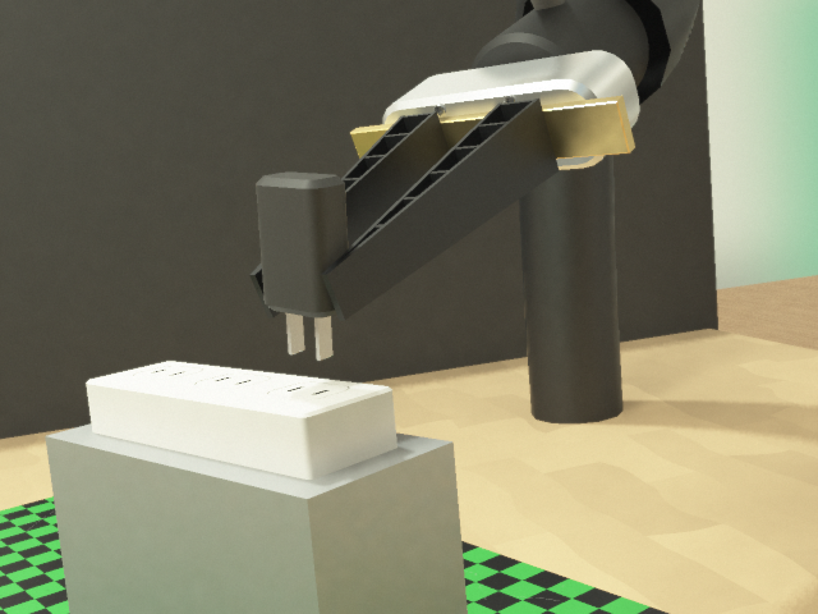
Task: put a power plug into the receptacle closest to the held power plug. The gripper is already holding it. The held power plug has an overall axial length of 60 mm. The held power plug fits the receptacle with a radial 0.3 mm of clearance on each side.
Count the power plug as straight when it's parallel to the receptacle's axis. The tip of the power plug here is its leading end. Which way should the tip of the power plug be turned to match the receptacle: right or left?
Right
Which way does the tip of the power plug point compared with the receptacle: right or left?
Left
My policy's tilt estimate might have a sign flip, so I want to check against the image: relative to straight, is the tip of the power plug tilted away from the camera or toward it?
The tip is tilted away from the camera.
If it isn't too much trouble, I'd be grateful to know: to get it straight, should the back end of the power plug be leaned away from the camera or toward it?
Away
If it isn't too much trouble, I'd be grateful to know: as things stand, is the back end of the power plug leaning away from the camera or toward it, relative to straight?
Toward
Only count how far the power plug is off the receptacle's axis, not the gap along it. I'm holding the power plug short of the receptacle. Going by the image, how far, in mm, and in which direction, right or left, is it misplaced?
2 mm, right
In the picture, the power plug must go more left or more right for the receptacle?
More left
